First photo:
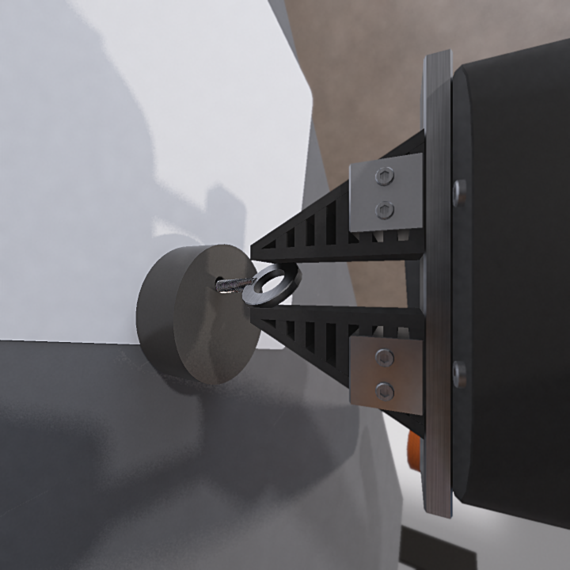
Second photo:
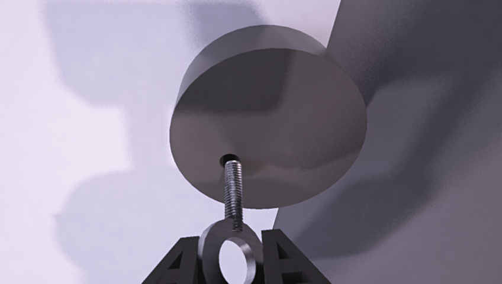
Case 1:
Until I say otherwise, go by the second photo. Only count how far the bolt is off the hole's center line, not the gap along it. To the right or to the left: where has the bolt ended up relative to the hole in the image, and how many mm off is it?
To the right, 1 mm

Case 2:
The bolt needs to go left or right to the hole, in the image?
Left

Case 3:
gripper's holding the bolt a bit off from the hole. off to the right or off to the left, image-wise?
to the right

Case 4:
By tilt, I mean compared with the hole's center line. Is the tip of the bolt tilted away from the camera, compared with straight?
No
